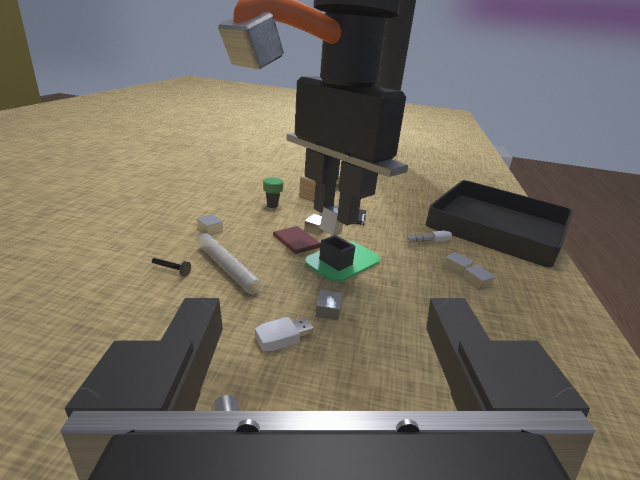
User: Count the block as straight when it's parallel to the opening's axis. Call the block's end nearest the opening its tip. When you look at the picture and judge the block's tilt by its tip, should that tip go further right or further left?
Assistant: The tip should go further right.
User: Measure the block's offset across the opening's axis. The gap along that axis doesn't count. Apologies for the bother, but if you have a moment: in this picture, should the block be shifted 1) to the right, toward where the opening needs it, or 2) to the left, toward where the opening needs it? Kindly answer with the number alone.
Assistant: 1
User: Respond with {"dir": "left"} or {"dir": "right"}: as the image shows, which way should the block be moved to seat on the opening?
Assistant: {"dir": "right"}
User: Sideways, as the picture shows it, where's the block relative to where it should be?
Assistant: Too far left
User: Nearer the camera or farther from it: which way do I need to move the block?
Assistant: Nearer the camera.
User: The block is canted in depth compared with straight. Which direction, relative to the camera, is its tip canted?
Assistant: Toward the camera
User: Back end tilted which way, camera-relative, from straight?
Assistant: Away from the camera.
